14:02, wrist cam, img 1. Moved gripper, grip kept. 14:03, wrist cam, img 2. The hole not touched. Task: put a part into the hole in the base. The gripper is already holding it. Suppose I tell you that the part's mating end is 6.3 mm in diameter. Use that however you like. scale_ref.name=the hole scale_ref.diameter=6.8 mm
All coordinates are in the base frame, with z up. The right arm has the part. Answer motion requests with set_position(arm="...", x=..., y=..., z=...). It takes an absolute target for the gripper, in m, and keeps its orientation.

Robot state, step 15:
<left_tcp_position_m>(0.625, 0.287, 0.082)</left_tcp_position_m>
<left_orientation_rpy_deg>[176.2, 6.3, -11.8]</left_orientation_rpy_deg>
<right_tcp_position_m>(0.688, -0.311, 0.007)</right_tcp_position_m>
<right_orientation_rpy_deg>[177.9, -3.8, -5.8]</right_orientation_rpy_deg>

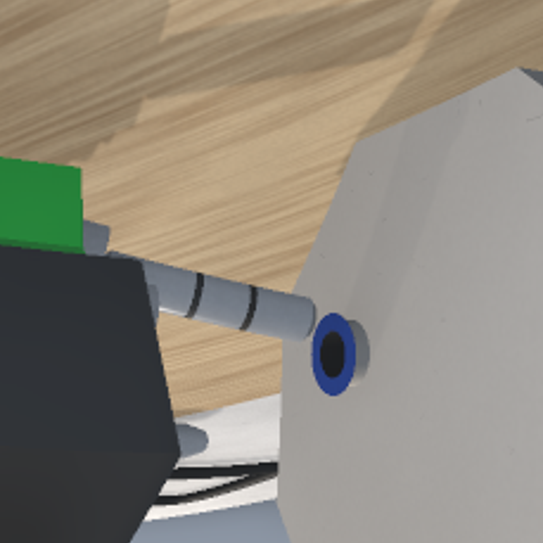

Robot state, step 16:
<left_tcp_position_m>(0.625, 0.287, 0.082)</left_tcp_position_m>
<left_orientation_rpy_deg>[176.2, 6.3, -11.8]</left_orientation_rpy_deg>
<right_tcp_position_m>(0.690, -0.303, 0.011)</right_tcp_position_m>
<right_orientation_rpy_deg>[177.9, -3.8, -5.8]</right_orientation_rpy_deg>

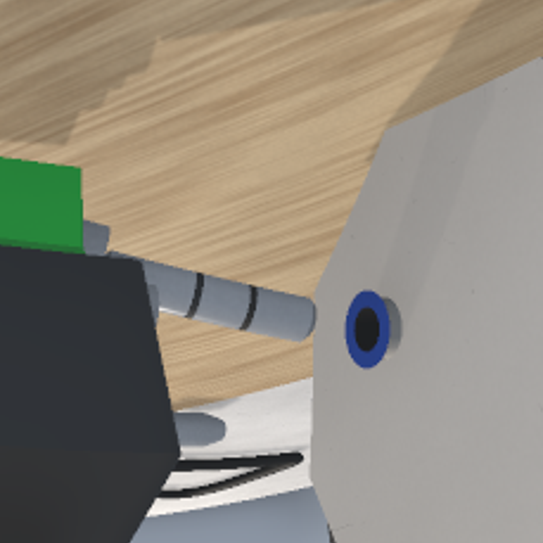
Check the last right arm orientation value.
[177.9, -3.8, -5.8]
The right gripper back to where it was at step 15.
set_position(arm="right", x=0.688, y=-0.311, z=0.007)
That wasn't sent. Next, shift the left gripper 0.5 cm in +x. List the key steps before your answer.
Now at (0.625, 0.287, 0.082)
Move by (0.005, 0.000, 0.000)
x: 0.625 + 0.005 = 0.630
y: 0.287 + 0.000 = 0.287
z: 0.082 + 0.000 = 0.082
So: set_position(arm="left", x=0.630, y=0.287, z=0.082)
